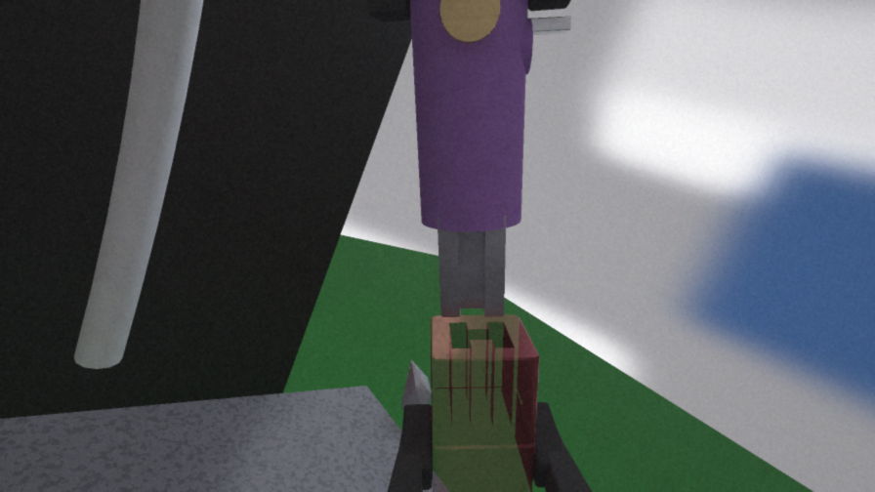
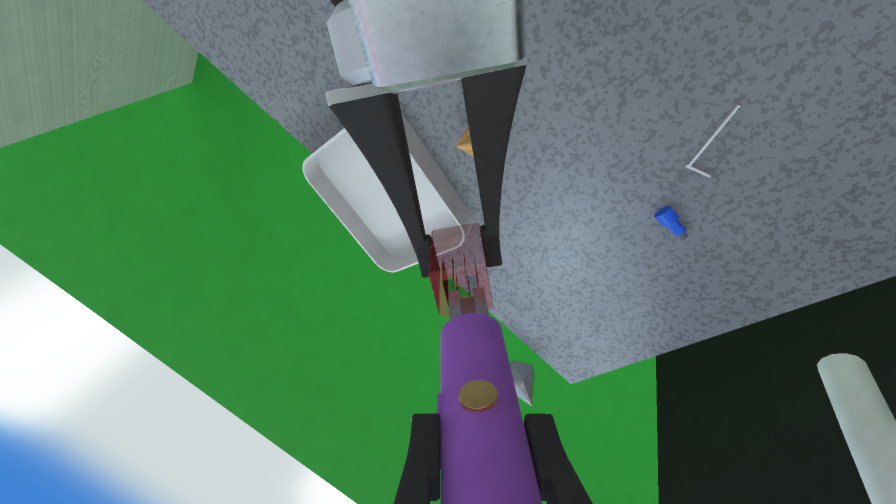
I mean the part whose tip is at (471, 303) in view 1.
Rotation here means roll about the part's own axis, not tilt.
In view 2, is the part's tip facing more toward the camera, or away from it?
away
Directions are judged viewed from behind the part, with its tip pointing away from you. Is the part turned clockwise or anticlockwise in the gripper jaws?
anticlockwise
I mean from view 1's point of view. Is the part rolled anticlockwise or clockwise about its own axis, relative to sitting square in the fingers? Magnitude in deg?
7.5° anticlockwise
